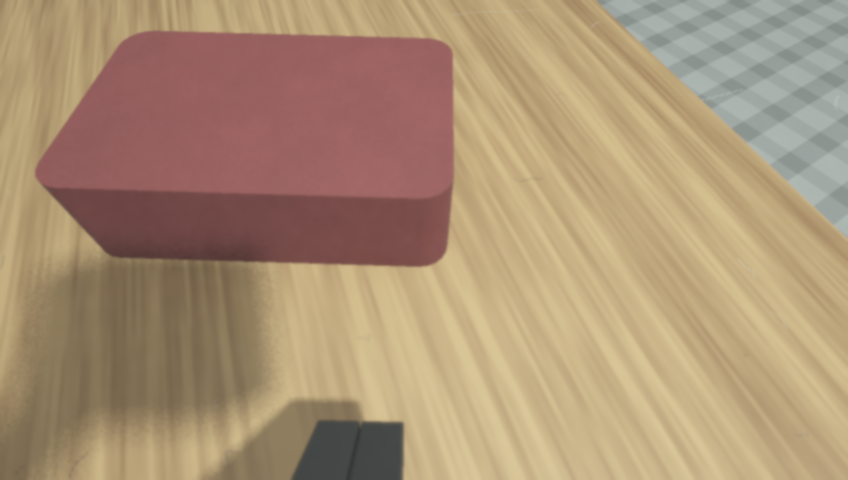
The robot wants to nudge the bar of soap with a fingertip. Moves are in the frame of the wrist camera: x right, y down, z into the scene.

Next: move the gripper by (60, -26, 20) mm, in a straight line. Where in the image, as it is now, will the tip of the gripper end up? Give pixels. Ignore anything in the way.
(655, 303)

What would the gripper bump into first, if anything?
Nothing
